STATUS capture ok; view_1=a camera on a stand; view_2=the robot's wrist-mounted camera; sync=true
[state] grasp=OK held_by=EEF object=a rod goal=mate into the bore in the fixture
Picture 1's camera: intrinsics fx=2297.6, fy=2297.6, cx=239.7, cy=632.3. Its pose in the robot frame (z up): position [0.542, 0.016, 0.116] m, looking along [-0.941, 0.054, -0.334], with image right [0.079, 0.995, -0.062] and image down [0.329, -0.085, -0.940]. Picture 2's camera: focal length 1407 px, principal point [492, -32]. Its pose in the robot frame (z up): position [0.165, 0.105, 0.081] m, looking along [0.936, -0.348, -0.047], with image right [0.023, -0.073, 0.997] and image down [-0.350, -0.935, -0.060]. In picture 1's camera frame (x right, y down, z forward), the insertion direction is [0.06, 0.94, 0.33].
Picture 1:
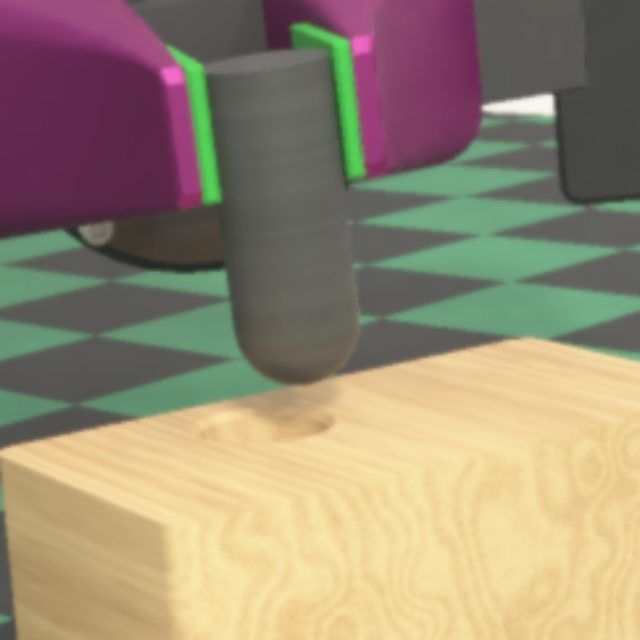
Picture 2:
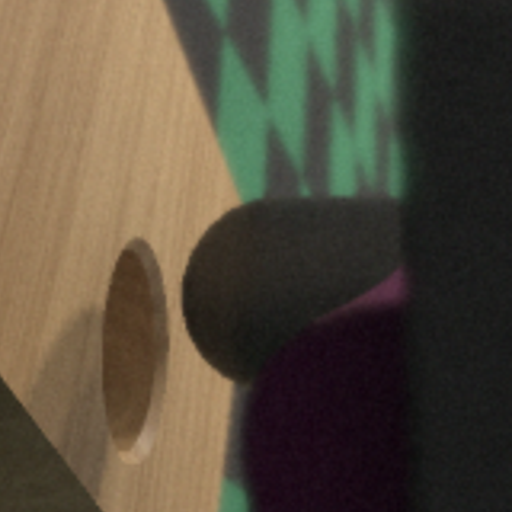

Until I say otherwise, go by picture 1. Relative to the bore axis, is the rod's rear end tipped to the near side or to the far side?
near side
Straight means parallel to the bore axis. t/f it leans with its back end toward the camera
true
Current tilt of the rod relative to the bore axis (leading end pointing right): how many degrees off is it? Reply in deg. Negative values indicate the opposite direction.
4
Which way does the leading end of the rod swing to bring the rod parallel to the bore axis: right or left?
left
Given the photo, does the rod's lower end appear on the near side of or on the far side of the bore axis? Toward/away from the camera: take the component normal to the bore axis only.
far side
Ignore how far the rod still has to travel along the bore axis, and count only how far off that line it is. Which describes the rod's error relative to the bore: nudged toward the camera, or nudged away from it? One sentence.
It's nudged away from the camera.
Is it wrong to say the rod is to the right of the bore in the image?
No
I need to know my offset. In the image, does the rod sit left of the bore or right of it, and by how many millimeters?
Right of it, 5.4 mm
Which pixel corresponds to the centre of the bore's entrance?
[263, 424]
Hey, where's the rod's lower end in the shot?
[304, 382]
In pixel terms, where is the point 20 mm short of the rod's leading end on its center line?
[284, 224]
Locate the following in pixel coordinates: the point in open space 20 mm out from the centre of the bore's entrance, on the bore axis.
[253, 266]
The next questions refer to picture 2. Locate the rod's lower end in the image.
[184, 292]
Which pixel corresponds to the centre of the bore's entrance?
[137, 348]
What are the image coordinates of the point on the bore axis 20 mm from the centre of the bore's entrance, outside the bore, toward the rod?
[376, 337]
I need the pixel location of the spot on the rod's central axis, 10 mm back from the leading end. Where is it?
[307, 292]
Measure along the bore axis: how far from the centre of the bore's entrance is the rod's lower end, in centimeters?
0.49 cm
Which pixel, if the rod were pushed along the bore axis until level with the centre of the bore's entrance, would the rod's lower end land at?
[125, 295]
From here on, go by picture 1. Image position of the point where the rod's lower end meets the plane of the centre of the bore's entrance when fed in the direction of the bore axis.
[306, 420]
